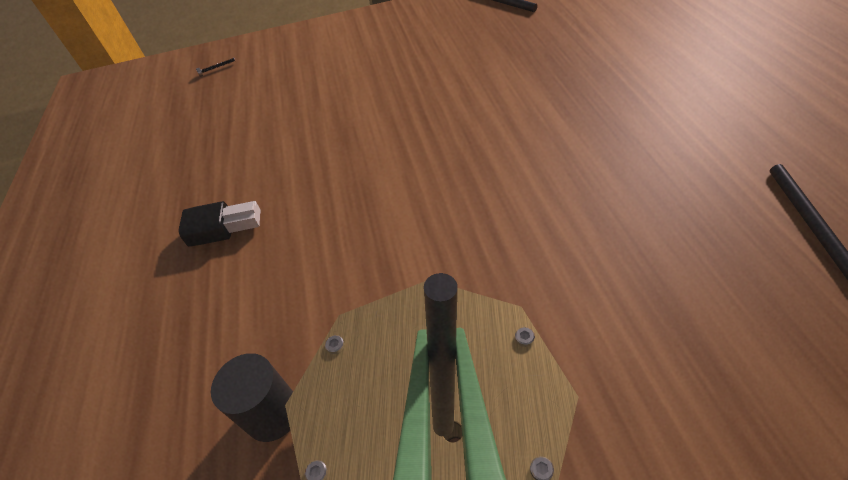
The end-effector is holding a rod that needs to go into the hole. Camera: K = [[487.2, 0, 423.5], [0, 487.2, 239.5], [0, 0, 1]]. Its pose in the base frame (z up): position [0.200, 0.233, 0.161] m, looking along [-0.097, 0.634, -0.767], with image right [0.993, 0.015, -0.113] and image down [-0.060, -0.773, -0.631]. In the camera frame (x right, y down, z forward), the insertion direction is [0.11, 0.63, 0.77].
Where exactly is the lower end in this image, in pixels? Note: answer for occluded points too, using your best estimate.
[443, 425]
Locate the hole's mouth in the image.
[452, 431]
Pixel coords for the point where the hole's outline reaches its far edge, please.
[450, 421]
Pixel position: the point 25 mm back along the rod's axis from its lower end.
[442, 387]
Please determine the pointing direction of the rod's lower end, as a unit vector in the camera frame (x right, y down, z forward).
[0.04, 0.64, 0.77]
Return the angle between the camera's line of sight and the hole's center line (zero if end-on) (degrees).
18
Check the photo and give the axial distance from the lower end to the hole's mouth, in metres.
0.0121
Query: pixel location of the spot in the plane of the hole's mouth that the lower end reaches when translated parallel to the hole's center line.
[446, 440]
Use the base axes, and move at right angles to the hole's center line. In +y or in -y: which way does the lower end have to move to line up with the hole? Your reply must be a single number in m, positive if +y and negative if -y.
0.0024
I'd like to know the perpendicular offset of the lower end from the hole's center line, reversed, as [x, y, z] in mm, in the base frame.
[1.7, 2.4, 0.0]
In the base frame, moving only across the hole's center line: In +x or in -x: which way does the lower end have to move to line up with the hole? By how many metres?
0.0017 m +x
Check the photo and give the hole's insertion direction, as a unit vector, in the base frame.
[0.00, 0.00, -1.00]
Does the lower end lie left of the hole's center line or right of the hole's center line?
left
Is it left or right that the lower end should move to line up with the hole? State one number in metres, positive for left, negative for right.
-0.0022
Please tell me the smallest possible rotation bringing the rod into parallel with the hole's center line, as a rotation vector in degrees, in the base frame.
[1, -4, 0]
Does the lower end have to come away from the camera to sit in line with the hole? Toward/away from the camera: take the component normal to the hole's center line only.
yes
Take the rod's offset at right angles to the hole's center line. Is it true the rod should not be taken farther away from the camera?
No
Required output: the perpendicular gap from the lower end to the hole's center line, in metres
0.0029
